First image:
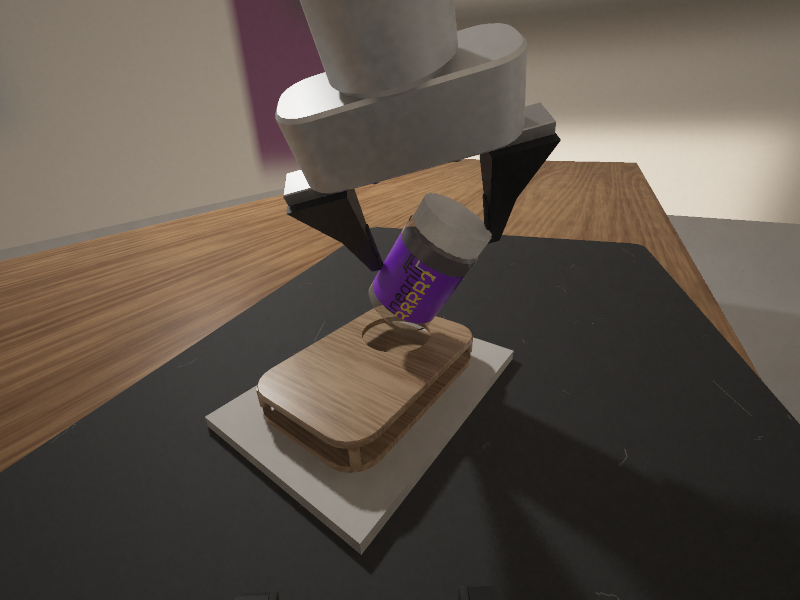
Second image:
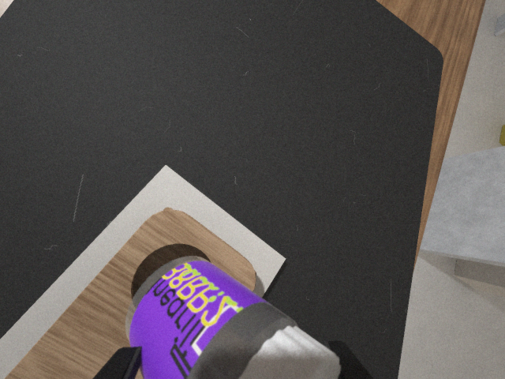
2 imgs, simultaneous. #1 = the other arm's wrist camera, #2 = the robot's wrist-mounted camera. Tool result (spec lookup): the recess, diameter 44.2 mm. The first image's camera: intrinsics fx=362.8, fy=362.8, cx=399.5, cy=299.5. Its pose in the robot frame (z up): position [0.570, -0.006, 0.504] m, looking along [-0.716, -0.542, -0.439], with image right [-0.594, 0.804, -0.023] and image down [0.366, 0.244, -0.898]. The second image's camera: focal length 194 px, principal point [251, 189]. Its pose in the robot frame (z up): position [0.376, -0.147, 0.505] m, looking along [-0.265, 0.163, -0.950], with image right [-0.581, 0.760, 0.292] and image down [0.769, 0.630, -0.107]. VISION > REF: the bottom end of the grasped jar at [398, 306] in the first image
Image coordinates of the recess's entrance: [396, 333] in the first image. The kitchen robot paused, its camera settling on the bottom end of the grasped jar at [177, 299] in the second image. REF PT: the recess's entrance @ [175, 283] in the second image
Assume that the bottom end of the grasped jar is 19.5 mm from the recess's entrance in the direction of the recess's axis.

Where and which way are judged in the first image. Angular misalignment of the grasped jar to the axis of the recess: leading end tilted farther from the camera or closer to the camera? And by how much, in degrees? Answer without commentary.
Farther, 12.9 degrees
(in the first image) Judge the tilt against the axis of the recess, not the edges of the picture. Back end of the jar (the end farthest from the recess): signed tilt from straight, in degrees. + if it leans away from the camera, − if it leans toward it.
-12.9°
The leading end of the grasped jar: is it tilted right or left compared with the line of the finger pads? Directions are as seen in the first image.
Left
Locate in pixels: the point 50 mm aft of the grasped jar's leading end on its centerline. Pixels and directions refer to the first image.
[441, 242]
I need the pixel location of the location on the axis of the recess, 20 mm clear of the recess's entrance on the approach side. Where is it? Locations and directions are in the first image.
[395, 305]
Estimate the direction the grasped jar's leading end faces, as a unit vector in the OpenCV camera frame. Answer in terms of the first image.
[-0.46, 0.70, 0.55]
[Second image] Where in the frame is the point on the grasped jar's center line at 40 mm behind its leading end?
[230, 362]
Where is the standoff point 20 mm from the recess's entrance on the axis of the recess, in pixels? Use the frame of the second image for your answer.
[171, 299]
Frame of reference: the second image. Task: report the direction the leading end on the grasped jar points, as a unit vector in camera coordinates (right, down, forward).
[-0.70, -0.12, 0.70]
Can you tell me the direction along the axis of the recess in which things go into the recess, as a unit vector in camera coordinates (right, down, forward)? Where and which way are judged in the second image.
[-0.29, 0.11, 0.95]
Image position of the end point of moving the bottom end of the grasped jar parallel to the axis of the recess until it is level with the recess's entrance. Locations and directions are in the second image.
[179, 284]
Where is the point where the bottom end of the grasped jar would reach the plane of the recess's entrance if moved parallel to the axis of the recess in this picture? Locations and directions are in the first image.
[399, 333]
